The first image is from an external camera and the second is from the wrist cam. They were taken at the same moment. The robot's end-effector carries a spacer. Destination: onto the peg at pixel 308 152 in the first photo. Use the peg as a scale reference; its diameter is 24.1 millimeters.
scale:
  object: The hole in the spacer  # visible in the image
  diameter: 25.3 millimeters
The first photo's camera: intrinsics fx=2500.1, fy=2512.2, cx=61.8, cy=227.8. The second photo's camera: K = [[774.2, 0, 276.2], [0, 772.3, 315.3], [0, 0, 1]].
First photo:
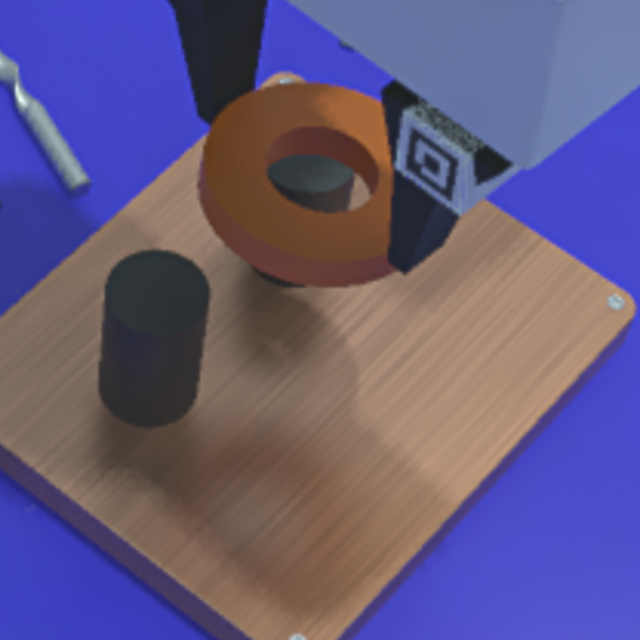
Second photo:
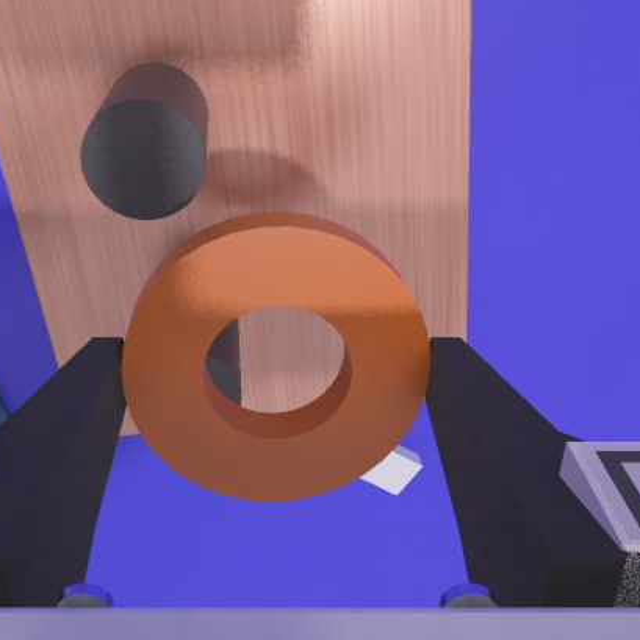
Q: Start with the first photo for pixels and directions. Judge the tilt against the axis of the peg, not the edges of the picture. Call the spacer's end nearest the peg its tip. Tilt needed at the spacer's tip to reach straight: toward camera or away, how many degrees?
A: Away, 3.8°

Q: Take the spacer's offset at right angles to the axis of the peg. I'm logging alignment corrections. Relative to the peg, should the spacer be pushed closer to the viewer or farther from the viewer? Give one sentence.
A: It should be pushed farther from the viewer.
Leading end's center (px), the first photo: [314, 196]
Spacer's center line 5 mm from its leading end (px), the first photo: [318, 181]
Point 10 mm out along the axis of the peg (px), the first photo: [312, 125]
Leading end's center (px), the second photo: [274, 351]
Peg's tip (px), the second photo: [143, 161]
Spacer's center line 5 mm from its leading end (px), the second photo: [276, 364]
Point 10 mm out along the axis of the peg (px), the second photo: [138, 178]
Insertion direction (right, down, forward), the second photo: [-0.06, -0.47, 0.88]
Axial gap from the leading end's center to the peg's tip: 28 mm
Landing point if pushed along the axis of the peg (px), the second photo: [266, 283]
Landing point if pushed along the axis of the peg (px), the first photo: [300, 273]

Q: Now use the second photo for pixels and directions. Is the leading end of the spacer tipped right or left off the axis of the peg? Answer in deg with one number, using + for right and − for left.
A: 0.0

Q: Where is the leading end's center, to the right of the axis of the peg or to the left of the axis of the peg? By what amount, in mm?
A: Right, 26 mm
